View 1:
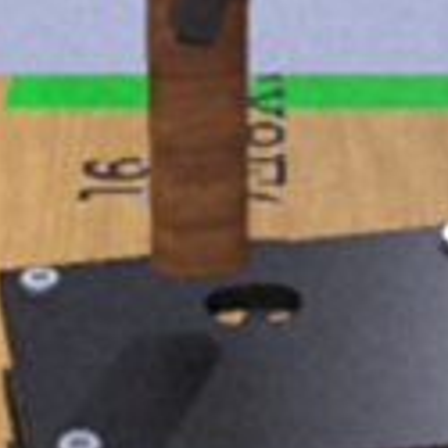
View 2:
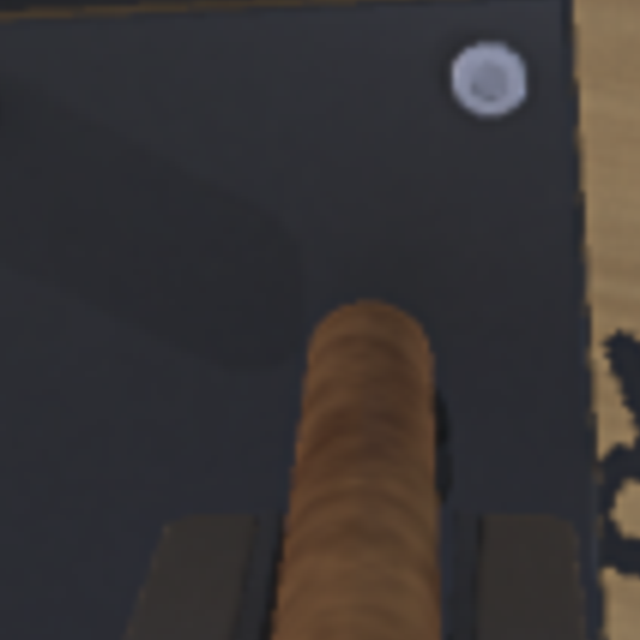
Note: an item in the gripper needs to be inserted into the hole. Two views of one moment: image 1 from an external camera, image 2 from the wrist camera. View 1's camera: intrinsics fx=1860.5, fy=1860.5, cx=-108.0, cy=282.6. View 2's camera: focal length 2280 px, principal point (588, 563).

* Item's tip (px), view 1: (199, 263)
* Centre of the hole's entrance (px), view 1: (253, 302)
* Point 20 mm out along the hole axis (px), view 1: (256, 166)
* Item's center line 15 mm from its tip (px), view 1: (198, 156)
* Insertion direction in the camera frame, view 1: [0.08, 0.84, 0.53]
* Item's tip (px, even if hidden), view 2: (370, 385)
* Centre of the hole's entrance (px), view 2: (390, 447)
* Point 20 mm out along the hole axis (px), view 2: (366, 551)
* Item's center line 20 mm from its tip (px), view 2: (366, 487)
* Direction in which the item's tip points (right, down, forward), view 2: [-0.08, -0.38, 0.92]
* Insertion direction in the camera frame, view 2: [0.00, -0.39, 0.92]
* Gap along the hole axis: 6.8 mm
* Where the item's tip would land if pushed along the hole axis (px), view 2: (379, 355)
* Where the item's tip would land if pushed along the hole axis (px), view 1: (199, 308)
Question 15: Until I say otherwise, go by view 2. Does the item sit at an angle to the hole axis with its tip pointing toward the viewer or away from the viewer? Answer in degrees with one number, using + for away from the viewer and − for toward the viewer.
1
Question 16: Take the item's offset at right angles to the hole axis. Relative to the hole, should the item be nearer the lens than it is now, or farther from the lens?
Farther
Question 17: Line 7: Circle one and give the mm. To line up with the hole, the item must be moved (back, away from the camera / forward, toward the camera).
Back, away from the camera, 6.6 mm
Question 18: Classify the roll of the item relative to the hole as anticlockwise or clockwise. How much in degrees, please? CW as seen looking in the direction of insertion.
3° clockwise
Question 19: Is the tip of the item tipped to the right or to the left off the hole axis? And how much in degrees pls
4° left
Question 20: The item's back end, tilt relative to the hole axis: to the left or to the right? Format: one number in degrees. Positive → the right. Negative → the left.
4
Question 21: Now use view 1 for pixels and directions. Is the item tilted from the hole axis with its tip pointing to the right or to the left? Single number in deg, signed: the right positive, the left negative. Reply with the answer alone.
1
